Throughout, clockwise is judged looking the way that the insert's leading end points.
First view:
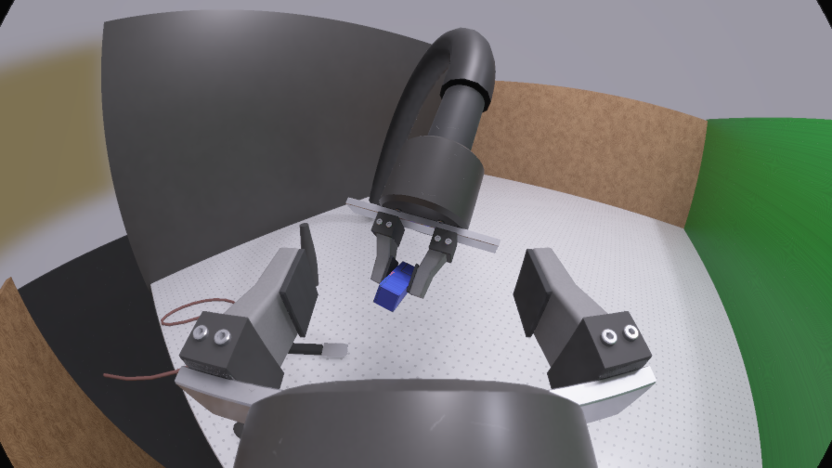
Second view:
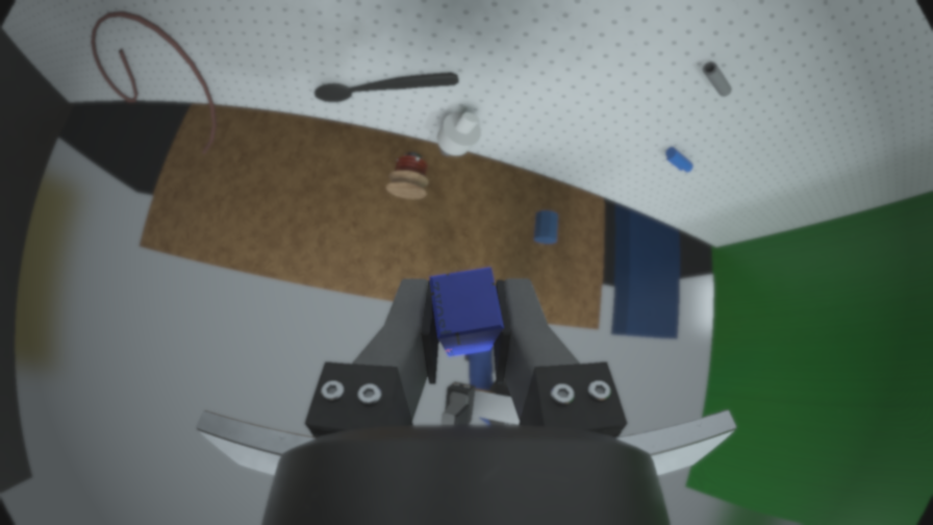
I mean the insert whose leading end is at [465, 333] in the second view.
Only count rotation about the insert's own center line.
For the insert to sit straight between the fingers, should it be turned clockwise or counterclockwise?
Clockwise
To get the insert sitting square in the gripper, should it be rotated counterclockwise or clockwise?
Clockwise
